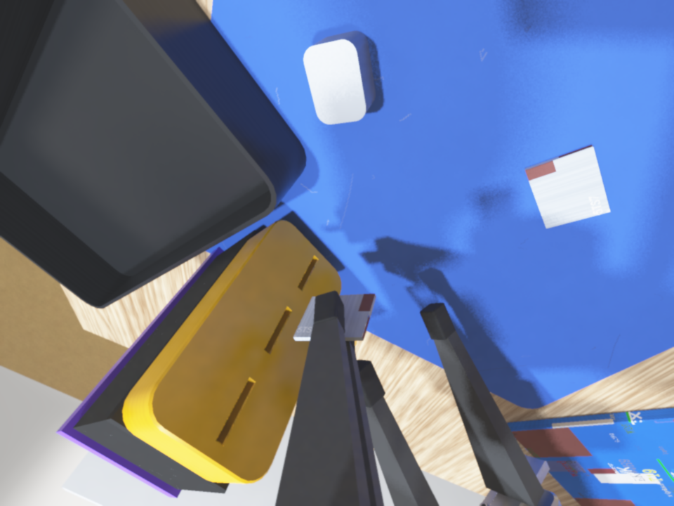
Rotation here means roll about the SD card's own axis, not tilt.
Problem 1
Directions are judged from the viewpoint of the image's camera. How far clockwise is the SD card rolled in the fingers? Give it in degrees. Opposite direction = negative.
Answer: 0.0
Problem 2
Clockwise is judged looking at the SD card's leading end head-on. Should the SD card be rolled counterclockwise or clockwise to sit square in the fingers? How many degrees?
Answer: 0.0°
